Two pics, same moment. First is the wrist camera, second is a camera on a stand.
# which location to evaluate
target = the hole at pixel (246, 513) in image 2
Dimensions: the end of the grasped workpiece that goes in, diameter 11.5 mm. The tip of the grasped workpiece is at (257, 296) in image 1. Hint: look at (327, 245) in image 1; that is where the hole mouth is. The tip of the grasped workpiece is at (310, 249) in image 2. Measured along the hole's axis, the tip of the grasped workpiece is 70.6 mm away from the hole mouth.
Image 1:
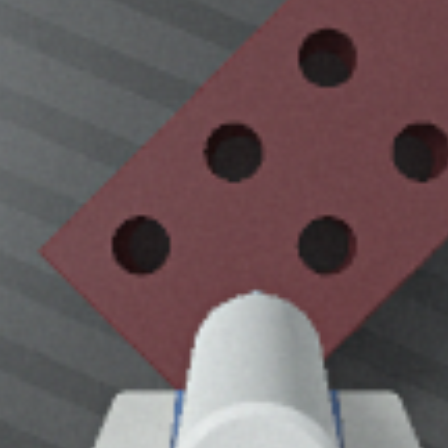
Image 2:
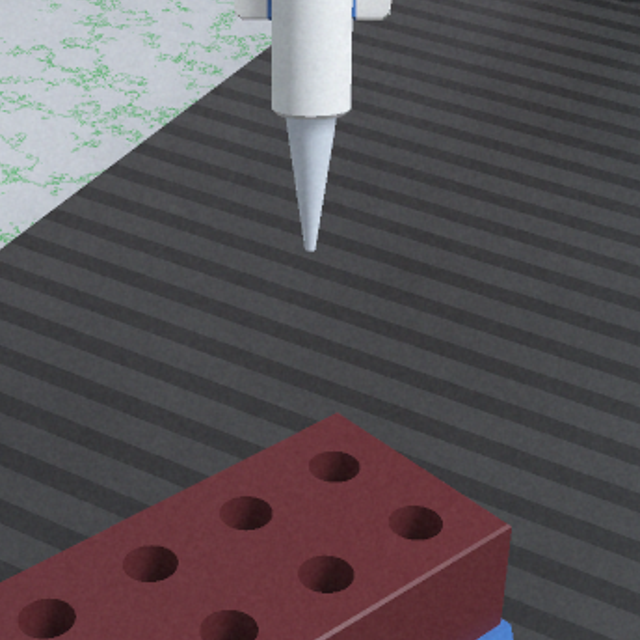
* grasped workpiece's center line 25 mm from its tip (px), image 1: (257, 340)
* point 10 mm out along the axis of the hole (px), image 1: (329, 245)
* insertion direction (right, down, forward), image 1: [0.02, -0.02, 1.00]
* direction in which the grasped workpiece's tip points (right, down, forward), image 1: [0.00, -0.23, 0.97]
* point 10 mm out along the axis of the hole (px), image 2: (245, 481)
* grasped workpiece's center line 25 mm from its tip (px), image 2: (310, 140)
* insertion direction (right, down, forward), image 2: [0.01, 0.83, 0.55]
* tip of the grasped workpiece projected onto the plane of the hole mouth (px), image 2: (304, 495)
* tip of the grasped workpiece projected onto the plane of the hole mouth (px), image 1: (264, 283)
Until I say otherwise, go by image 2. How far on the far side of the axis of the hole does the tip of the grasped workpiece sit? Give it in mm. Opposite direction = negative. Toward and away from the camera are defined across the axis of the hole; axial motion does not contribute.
7.4
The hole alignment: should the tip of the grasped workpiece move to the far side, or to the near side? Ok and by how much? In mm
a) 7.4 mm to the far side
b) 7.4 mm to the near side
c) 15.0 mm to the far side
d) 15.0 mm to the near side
b
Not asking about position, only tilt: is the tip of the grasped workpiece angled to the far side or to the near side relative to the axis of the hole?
near side
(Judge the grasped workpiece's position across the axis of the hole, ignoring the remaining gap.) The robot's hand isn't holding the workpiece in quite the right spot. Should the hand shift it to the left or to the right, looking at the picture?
It should shift it to the left.
